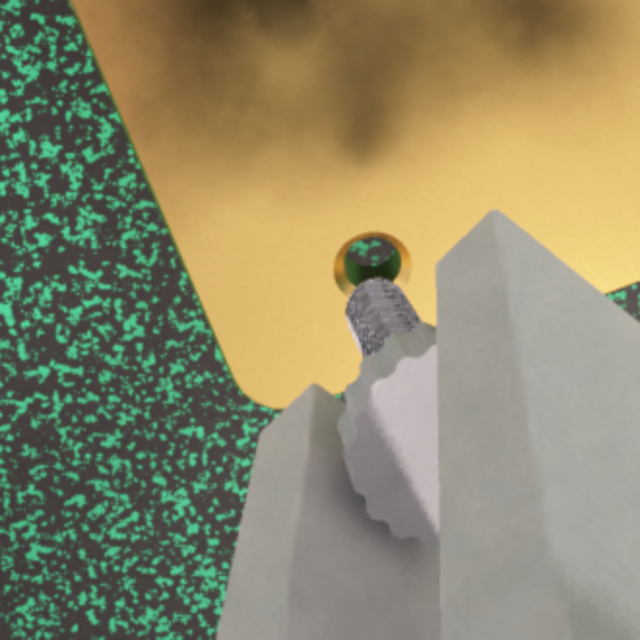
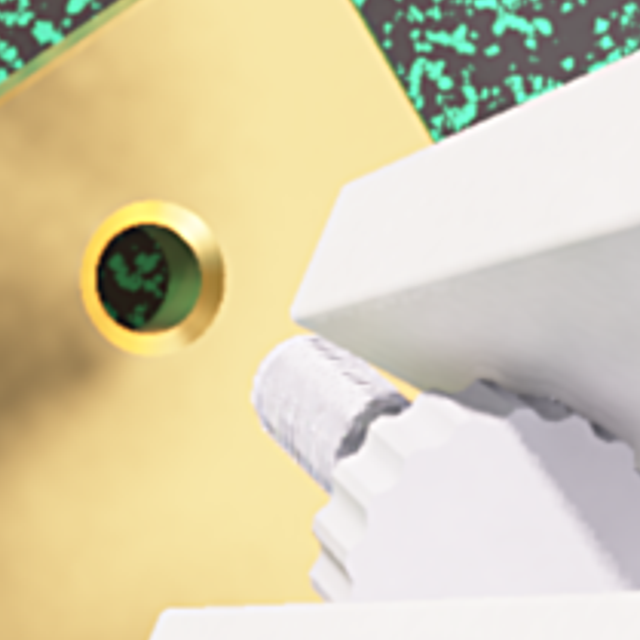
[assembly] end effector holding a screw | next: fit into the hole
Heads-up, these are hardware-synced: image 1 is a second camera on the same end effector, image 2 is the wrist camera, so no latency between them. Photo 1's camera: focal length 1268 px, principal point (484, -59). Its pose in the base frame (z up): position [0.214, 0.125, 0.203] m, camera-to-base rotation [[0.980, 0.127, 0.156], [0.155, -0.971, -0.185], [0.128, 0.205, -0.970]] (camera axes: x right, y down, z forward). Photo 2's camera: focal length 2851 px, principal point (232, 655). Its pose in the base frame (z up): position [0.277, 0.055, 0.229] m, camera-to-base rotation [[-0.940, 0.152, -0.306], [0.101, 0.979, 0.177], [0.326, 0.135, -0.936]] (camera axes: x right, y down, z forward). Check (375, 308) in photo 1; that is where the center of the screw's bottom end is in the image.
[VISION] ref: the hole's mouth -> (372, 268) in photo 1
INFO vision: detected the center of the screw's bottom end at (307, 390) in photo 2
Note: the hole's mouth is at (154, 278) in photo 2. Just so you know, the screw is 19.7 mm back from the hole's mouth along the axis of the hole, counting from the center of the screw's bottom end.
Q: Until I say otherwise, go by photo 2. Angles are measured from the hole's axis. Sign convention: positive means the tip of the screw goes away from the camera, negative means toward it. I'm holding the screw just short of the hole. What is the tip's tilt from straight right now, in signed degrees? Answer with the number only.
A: 3
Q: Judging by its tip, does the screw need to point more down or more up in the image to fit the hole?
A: down
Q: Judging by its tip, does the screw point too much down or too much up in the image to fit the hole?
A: up
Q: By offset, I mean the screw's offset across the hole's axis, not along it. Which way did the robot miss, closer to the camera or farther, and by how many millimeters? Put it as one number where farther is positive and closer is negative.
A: +2.4 mm
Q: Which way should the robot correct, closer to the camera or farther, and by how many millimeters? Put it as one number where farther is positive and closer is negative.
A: -2.4 mm
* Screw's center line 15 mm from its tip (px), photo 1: (406, 364)
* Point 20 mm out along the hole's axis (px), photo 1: (381, 364)
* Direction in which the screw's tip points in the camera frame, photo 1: [-0.25, -0.03, 0.97]
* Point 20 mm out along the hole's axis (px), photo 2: (273, 283)
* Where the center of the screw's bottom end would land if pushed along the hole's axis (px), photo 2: (186, 373)
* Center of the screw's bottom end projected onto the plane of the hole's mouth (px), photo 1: (367, 220)
